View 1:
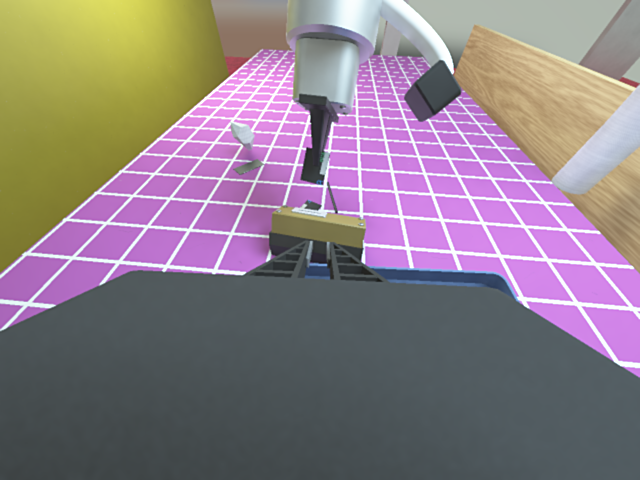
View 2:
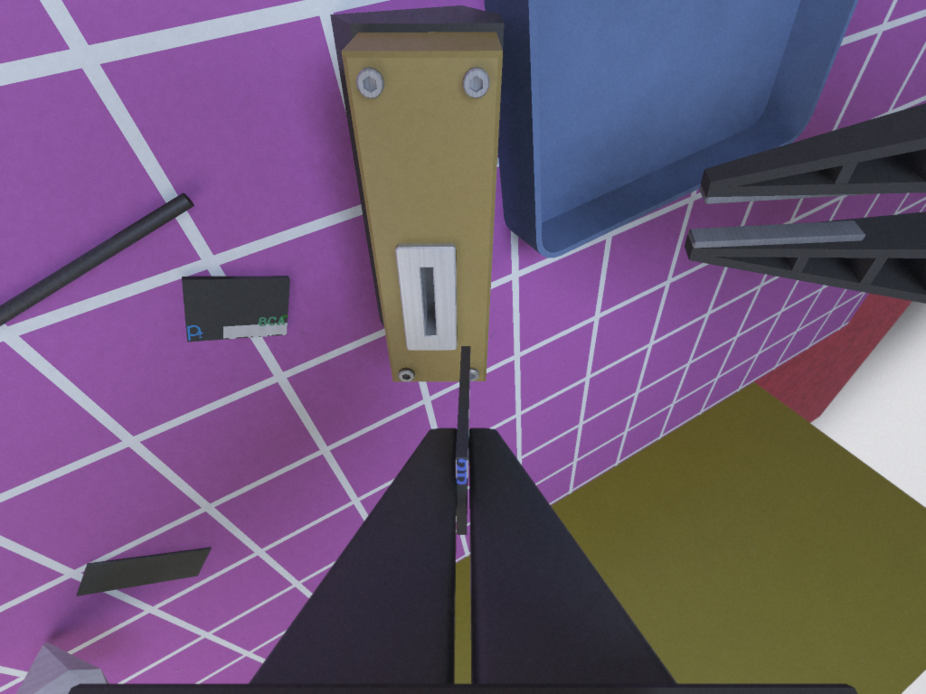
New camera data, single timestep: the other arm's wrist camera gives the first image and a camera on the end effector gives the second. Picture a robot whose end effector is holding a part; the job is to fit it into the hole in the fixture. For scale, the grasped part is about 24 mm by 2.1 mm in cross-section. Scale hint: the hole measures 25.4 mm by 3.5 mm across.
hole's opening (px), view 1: (309, 211)
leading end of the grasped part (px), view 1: (311, 182)
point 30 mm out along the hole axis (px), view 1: (312, 184)
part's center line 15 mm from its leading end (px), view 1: (314, 167)
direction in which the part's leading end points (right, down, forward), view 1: [-0.22, 0.90, 0.36]
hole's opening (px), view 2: (428, 304)
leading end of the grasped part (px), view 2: (465, 385)
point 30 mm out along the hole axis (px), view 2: (423, 378)
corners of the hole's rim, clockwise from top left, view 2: (420, 267), (432, 267), (436, 336), (425, 336)
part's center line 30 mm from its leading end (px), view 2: (462, 491)
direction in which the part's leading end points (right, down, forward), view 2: [0.03, -0.60, 0.80]
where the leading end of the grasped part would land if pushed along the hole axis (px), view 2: (464, 301)
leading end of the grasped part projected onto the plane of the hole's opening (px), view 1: (308, 214)
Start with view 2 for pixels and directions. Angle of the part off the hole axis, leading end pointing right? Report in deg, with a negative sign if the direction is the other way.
2.3
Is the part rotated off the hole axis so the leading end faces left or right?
right
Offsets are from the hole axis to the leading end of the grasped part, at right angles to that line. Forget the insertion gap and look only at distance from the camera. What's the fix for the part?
Move it away from the camera.
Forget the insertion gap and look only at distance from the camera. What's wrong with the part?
Too close to the camera.
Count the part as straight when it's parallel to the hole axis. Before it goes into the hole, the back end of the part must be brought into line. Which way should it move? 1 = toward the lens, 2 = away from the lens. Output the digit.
2
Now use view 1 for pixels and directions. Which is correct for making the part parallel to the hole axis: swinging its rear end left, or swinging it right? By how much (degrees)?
left, 6.3°
